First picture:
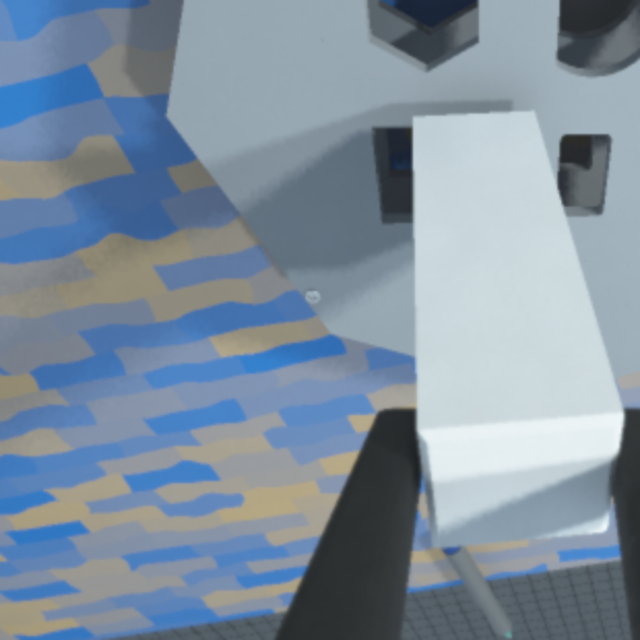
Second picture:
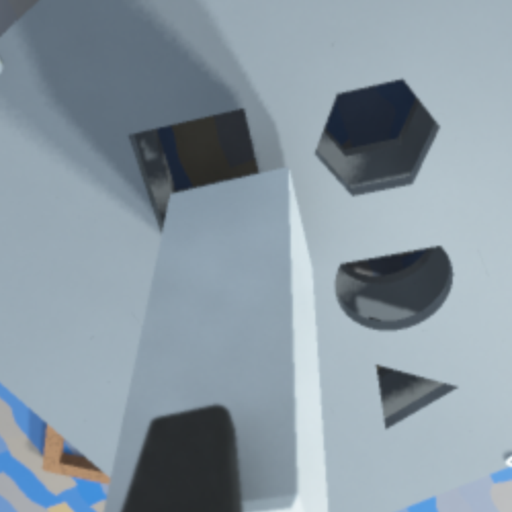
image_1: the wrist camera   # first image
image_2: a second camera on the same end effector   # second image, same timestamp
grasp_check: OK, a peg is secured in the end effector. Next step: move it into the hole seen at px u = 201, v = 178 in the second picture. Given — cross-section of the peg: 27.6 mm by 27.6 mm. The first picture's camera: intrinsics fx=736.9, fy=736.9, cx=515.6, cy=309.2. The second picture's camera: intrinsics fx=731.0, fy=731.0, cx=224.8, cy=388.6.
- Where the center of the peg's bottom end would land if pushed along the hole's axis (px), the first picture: [475, 147]
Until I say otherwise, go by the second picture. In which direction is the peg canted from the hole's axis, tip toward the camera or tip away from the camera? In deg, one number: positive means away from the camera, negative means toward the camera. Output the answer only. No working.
-3
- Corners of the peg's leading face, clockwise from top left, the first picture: [418, 119], [528, 113], [527, 206], [426, 212]
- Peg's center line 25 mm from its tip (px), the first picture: [483, 223]
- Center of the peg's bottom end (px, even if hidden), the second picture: [243, 230]
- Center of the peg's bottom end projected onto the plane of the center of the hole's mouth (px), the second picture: [245, 213]
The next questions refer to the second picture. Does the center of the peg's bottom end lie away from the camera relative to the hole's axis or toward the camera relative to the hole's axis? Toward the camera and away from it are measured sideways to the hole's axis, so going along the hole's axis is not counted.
Away
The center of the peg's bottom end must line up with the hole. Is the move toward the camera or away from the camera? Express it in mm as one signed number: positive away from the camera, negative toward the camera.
-7.3
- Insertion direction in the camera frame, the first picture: [-0.05, -0.65, 0.76]
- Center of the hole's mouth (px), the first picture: [431, 177]
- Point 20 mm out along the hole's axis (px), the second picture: [193, 216]
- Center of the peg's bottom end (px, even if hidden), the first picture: [475, 165]
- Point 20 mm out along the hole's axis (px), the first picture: [428, 220]
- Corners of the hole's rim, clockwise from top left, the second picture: [127, 134], [244, 108], [269, 218], [163, 239]
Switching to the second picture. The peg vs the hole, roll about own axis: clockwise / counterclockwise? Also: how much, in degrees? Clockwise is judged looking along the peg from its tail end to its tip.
1° counterclockwise
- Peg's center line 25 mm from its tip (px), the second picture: [240, 291]
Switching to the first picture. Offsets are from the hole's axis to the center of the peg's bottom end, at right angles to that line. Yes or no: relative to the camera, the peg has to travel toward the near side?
No
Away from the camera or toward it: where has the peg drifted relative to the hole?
Toward it
